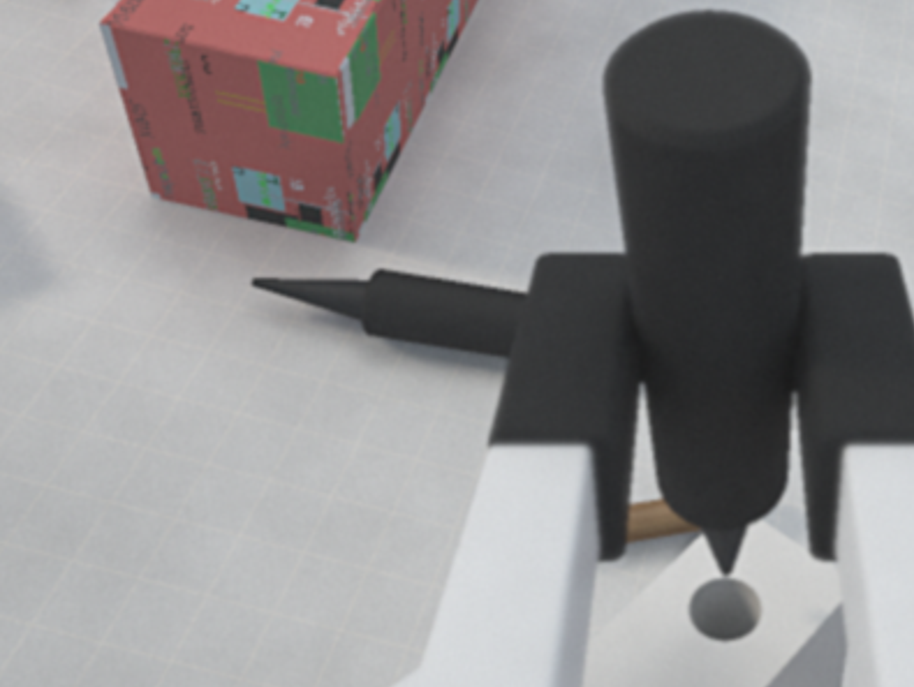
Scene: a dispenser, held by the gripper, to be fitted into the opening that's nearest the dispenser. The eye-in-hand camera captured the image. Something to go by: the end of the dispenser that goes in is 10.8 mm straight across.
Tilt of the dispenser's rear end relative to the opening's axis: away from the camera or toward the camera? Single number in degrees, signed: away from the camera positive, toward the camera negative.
-10
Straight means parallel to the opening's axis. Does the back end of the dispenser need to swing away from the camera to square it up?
Yes
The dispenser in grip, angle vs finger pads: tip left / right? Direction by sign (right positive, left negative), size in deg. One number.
1
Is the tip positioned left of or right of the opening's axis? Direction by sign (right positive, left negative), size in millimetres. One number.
0
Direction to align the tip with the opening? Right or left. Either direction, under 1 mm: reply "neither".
neither
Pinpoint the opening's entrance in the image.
(725, 608)
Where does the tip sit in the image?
(726, 569)
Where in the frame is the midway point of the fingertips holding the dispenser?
(717, 312)
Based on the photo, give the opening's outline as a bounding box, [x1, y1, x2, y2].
[688, 577, 762, 641]
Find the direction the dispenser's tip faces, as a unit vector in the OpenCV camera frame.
[0.02, 0.62, 0.78]
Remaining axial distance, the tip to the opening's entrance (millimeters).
11 mm
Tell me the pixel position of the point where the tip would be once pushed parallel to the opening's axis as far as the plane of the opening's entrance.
(726, 609)
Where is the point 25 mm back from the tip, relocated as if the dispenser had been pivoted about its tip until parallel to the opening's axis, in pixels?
(727, 457)
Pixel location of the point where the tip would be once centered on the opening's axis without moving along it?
(725, 568)
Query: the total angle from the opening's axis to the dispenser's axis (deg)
10
